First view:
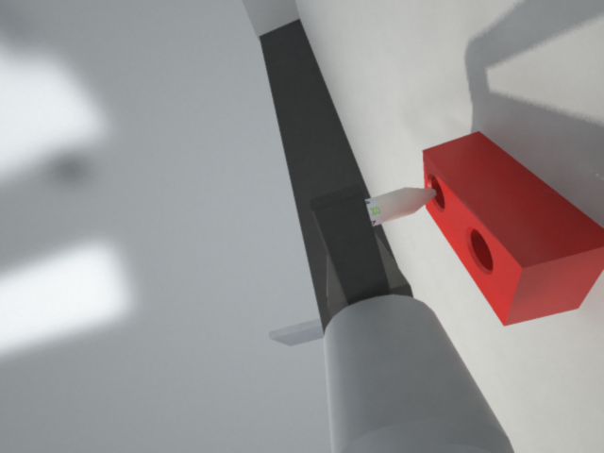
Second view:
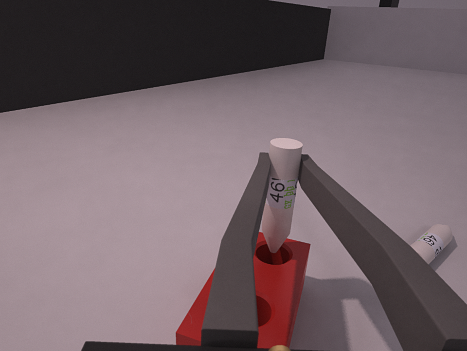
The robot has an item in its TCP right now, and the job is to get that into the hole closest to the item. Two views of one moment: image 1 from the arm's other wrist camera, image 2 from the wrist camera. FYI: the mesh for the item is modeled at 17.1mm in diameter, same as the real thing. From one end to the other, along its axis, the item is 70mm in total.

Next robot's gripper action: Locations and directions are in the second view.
It's lined up and straight, so push it straight in.
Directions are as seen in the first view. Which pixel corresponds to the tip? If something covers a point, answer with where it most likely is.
(434, 192)
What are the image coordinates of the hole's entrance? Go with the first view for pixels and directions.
(435, 193)
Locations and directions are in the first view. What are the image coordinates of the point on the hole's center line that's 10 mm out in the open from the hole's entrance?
(419, 198)
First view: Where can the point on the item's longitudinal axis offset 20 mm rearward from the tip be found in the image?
(402, 202)
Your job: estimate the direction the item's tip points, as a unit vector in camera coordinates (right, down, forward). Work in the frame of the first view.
[0.94, -0.30, -0.15]
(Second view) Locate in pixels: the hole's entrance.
(272, 251)
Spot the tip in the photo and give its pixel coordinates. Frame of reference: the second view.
(273, 250)
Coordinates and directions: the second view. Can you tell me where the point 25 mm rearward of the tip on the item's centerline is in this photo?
(277, 216)
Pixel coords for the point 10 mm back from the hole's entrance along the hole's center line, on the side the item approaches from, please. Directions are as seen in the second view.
(274, 238)
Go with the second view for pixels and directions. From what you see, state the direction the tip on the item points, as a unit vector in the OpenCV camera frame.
[-0.05, 0.91, 0.42]
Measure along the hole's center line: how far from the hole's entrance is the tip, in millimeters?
0 mm
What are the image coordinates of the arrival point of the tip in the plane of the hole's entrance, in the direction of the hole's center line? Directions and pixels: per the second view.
(273, 251)
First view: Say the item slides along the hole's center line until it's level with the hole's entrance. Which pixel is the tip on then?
(435, 192)
